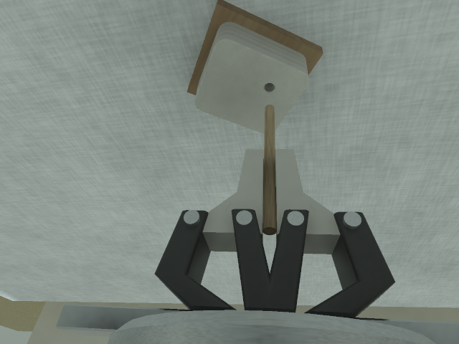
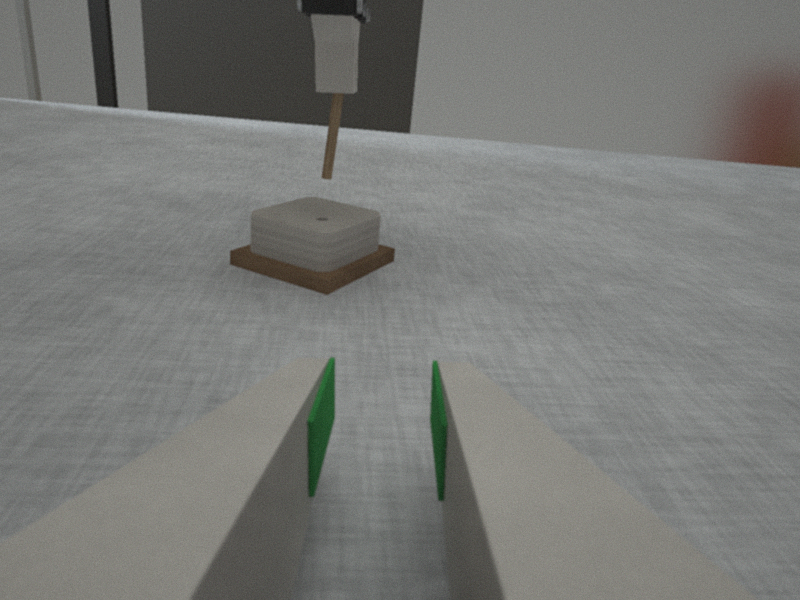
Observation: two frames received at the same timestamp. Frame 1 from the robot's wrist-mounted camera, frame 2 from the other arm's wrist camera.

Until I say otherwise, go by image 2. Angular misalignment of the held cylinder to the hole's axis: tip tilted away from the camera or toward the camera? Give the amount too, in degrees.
away, 0.6°

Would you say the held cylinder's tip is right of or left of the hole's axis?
right

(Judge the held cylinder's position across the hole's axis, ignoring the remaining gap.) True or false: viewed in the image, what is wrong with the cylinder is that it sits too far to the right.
True

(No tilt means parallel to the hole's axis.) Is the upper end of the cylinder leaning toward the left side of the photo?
No
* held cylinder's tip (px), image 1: (269, 108)
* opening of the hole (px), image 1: (269, 88)
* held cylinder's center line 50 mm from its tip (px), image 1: (269, 195)
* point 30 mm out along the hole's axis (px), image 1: (269, 131)
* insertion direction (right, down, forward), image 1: [0.07, -0.77, 0.63]
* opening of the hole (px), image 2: (321, 218)
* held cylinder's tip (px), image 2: (326, 178)
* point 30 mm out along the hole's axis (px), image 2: (325, 145)
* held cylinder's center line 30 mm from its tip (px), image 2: (337, 101)
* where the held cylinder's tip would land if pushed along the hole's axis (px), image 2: (324, 219)
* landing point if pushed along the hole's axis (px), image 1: (269, 85)
